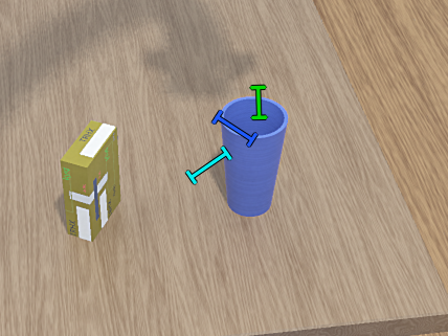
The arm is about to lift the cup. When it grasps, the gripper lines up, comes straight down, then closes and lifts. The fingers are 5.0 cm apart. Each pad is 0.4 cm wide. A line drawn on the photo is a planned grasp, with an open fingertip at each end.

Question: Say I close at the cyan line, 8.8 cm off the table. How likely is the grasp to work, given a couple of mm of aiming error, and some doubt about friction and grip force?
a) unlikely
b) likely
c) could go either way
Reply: a
